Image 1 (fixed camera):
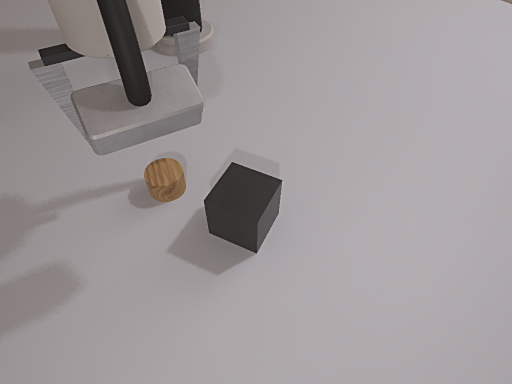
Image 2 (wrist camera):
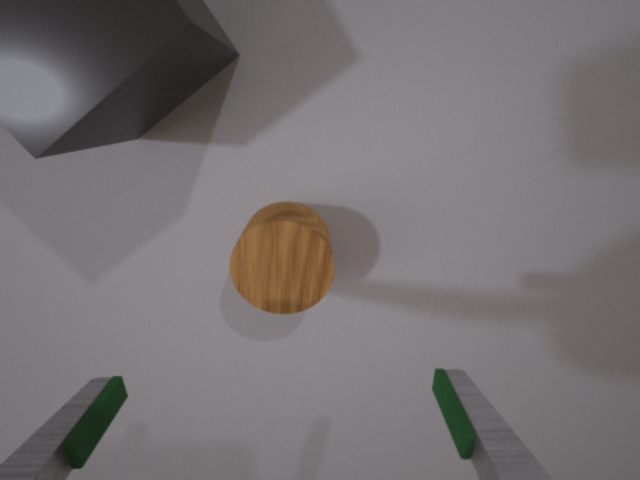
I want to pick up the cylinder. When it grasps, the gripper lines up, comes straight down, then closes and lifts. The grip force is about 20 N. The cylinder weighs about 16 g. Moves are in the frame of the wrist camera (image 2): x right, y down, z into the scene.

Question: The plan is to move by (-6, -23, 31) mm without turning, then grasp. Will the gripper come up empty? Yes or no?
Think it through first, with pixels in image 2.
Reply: Open fingertips: (160, 280) and (384, 276)
Their height above the table: 29 mm
Way in: clear.
Between the pads: nothing. They close 5 mm short of it.
Answer: Yes
